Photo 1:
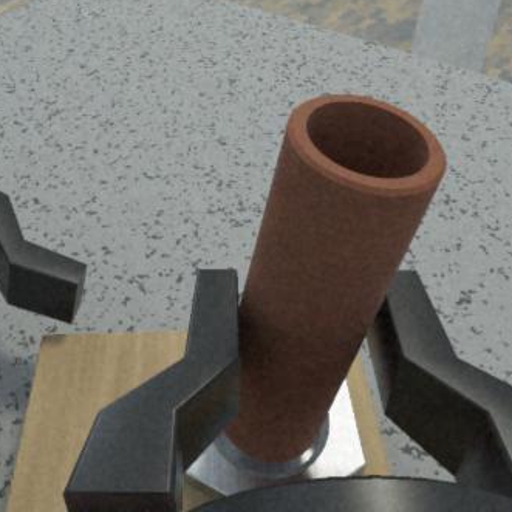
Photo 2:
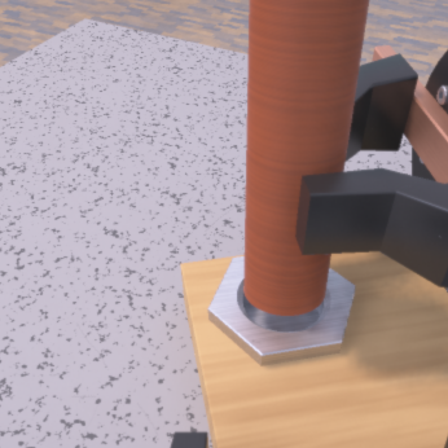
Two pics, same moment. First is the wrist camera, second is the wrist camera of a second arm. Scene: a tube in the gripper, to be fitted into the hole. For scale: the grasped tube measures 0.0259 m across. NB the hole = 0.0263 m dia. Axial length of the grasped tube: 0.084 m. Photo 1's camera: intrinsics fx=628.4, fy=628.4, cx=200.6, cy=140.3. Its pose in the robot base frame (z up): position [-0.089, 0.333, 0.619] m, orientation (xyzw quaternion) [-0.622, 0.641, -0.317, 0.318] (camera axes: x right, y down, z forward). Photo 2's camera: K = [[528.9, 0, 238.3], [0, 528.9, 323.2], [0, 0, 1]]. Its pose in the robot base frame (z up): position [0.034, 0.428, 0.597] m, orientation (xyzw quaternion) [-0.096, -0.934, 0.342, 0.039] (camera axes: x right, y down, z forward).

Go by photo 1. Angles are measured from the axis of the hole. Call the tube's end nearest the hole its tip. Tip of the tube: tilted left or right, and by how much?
Left by 8°

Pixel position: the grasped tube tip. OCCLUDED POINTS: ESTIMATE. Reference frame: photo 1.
(268, 407)

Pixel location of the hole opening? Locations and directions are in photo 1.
(267, 415)

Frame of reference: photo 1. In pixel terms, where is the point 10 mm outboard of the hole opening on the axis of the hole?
(269, 392)

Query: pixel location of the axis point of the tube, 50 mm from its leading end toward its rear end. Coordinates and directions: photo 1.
(317, 274)

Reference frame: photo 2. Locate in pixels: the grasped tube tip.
(284, 289)

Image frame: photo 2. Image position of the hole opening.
(283, 296)

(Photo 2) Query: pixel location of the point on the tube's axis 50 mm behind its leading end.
(297, 134)

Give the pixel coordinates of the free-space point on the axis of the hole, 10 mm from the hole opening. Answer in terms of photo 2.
(286, 274)

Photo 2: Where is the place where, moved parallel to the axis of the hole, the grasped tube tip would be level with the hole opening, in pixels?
(283, 296)

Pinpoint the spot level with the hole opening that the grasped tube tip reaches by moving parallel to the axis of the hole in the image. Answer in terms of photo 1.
(267, 415)

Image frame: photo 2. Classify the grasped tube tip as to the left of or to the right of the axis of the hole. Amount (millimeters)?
0.0 mm
